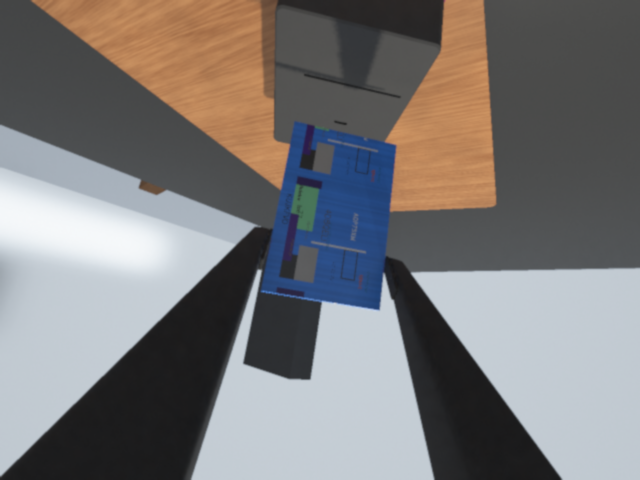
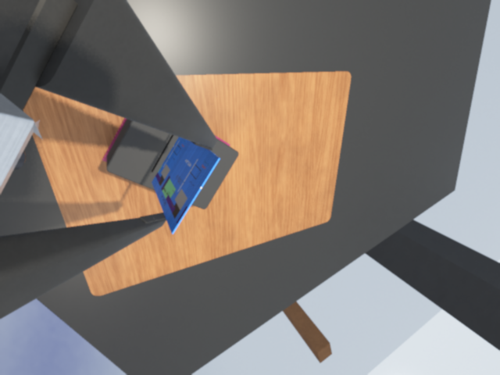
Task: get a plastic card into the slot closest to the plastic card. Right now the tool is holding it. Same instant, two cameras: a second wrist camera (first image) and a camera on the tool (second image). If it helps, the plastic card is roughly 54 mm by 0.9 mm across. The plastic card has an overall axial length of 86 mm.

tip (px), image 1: (346, 133)
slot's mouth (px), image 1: (353, 86)
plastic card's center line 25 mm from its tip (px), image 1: (339, 177)
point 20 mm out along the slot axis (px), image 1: (348, 117)
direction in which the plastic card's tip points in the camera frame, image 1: [0.15, -0.95, 0.26]
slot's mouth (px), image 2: (165, 148)
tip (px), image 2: (167, 156)
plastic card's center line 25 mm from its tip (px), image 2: (174, 165)
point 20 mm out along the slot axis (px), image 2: (169, 153)
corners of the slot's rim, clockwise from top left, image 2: (178, 123), (179, 124), (152, 172), (151, 171)
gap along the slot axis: 32.5 mm
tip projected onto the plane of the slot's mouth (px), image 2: (161, 146)
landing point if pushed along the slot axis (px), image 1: (354, 81)
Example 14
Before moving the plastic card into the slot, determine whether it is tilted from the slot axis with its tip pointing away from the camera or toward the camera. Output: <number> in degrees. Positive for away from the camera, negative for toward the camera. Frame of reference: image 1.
0.0
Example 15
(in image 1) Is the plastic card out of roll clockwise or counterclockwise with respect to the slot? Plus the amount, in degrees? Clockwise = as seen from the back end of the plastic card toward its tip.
1.3° clockwise
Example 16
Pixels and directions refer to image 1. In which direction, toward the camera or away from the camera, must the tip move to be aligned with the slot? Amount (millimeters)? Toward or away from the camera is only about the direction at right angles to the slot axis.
3.9 mm away
